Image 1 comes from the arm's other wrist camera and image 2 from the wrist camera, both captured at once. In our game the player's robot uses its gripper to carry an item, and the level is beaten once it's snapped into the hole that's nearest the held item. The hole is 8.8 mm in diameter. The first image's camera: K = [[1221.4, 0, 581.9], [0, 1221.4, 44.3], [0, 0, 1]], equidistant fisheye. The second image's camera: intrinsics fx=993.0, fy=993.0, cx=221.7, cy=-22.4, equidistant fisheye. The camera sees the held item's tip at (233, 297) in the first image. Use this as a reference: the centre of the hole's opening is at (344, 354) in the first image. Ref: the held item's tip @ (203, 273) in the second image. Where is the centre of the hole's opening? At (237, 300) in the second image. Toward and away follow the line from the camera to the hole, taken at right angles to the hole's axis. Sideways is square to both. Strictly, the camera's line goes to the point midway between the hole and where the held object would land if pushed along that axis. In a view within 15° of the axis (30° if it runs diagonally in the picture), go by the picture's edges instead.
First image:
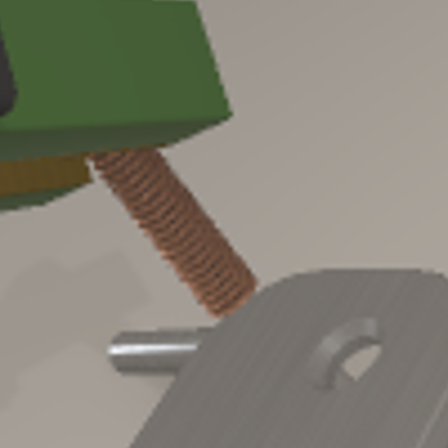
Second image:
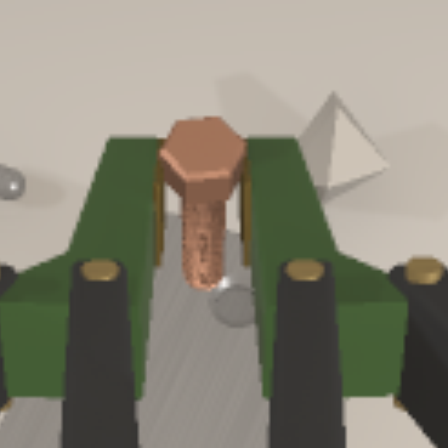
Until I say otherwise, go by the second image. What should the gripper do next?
Swing the item's upper end 6° to the near side, pivoting on its bottom. Move the item 7 mm right. Then slide it straight in.
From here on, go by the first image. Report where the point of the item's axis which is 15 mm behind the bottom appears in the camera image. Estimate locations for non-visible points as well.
(163, 208)
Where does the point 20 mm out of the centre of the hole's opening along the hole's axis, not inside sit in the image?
(251, 251)
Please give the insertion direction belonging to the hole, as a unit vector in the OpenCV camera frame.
[0.47, 0.74, 0.48]
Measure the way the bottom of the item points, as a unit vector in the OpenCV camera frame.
[0.46, 0.80, 0.39]
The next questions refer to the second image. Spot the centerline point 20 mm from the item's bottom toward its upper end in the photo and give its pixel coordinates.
(203, 218)
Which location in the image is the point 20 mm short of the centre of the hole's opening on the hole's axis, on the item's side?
(240, 261)
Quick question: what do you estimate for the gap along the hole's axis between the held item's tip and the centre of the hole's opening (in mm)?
15
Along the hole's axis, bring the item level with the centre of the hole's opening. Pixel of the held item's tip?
(203, 301)
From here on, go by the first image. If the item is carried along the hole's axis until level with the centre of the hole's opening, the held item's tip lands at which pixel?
(301, 368)
